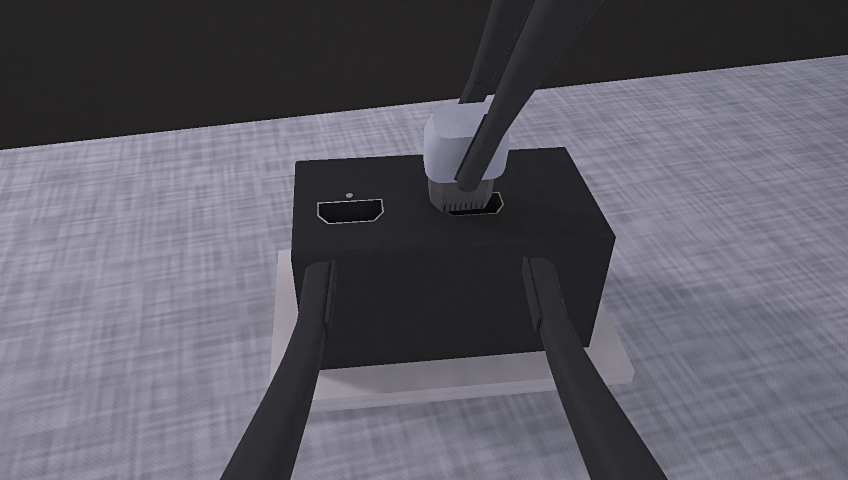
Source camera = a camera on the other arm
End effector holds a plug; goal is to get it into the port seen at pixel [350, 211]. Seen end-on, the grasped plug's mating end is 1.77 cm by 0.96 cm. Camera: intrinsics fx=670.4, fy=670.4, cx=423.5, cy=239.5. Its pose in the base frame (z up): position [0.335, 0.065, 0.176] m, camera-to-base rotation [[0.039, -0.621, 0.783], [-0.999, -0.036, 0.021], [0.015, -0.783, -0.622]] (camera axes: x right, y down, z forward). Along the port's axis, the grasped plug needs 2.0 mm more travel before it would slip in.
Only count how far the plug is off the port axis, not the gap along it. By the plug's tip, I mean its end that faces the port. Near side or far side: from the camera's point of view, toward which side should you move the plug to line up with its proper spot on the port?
Near side
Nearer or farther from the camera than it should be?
farther
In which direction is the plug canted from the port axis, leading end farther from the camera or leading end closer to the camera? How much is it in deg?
Farther, 21 deg
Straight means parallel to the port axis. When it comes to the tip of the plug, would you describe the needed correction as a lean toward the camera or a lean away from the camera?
Toward
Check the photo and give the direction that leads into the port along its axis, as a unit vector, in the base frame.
[0.00, 0.00, -1.00]
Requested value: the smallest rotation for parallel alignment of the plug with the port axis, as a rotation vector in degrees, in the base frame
[-1, 21, 0]
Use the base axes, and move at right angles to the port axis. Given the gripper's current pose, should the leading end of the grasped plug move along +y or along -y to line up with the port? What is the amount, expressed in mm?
+y, 31 mm
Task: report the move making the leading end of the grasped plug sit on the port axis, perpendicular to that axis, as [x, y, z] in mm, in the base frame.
[-6.4, 31.1, 0.0]
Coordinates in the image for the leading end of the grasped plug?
[460, 196]
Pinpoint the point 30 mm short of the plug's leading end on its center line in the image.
[467, 129]
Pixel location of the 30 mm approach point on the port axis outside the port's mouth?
[344, 117]
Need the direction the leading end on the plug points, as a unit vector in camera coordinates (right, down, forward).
[-0.01, 0.51, 0.86]
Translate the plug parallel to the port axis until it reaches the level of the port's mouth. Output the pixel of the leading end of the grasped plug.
[460, 202]
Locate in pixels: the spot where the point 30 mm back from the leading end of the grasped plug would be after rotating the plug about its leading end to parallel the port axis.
[466, 102]
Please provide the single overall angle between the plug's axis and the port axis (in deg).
21 deg
